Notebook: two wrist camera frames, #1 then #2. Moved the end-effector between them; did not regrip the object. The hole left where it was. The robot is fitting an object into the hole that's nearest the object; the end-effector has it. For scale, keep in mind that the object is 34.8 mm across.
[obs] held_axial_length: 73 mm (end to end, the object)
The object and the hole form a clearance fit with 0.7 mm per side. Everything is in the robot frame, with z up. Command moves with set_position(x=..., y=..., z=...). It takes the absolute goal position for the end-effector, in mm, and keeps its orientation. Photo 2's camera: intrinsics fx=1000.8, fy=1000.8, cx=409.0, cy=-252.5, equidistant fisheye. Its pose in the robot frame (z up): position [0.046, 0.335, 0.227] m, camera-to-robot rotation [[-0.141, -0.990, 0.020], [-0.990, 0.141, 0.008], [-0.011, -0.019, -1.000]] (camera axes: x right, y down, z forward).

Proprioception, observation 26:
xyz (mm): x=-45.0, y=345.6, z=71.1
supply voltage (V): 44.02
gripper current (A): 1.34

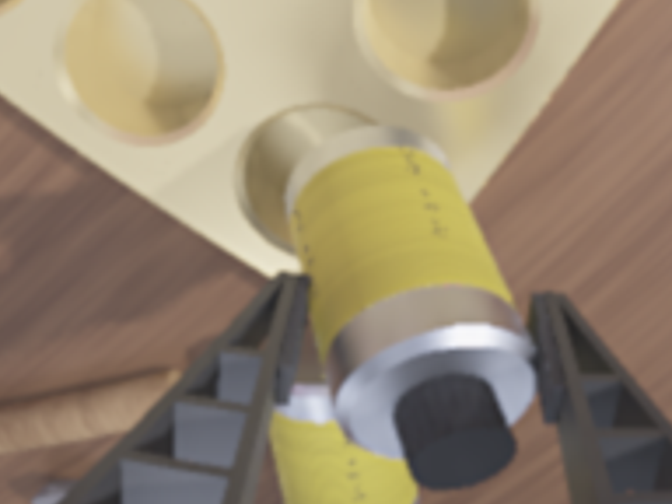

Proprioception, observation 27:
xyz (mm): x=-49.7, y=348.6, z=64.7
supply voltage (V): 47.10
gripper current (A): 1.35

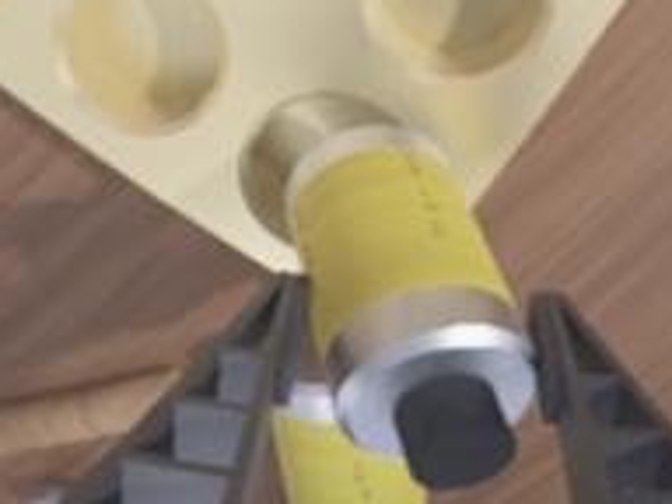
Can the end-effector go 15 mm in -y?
set_position(x=-49.7, y=333.6, z=64.7)
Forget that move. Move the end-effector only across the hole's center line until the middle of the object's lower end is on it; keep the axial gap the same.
set_position(x=-49.4, y=357.2, z=64.7)
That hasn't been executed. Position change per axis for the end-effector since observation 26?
x=-4.7, y=3.0, z=-6.4
